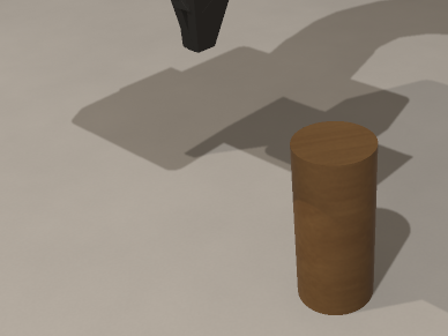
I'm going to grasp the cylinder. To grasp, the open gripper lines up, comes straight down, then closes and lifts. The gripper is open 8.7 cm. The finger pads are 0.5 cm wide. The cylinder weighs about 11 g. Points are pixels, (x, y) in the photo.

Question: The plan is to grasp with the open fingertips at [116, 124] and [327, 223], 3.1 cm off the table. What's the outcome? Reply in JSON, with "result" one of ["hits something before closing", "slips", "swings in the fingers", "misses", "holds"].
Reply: {"result": "hits something before closing"}
